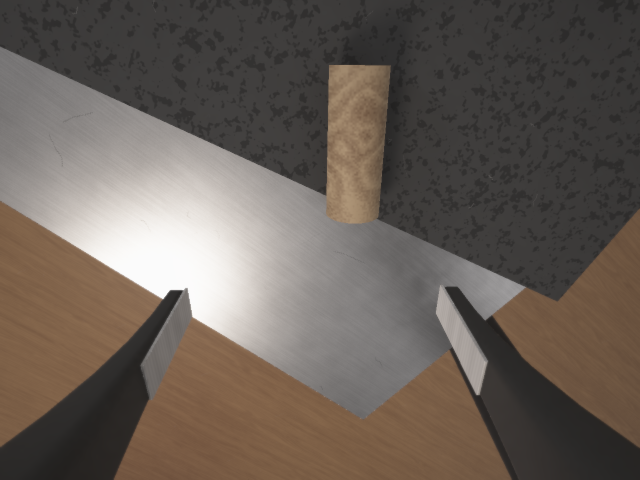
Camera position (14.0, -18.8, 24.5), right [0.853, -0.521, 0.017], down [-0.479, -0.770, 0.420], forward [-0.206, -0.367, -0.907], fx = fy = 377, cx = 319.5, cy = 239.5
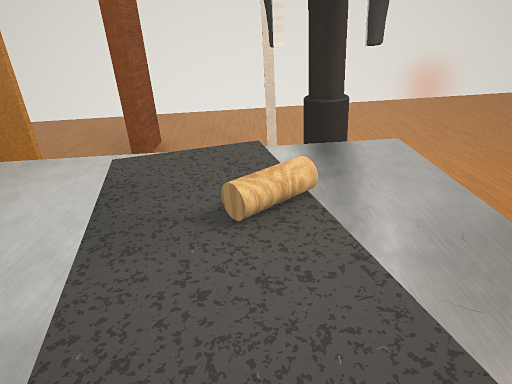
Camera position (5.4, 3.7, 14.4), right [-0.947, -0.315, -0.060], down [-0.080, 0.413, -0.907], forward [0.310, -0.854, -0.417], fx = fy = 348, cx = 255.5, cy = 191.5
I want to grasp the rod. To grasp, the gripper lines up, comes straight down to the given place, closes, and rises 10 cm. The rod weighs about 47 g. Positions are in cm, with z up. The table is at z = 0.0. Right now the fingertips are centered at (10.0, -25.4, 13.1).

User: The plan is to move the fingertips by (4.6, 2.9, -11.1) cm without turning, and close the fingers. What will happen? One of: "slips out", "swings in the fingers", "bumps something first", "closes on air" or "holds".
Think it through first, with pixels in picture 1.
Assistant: Open fingertips: (277, 120) and (432, 119)
Their height above the table: 2.1 cm
Way in: clear.
The fingers overlap it by 1.3 cm from their tips.
Width at the pads: 3.2 cm
Once gripped, the pads press on it about 15° from head-on.
Weight: about 47 g
Center of mass: (355, 145), 1.5 cm horizontally from the middle of where it's gripped
The pads can hold that.
Answer: holds

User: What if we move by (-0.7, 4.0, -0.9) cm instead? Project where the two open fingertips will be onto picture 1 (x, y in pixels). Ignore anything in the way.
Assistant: (106, 215) and (364, 213)

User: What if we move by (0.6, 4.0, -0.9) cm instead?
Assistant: (137, 194) and (398, 193)

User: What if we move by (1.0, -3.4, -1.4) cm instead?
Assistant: (272, 329) and (483, 327)

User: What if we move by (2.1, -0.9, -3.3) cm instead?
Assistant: (264, 252) and (467, 250)

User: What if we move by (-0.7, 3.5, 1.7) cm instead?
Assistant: (74, 261) and (384, 258)

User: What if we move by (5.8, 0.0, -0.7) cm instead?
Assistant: (329, 215) and (586, 213)

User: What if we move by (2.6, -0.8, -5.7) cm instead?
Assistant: (277, 222) and (458, 220)
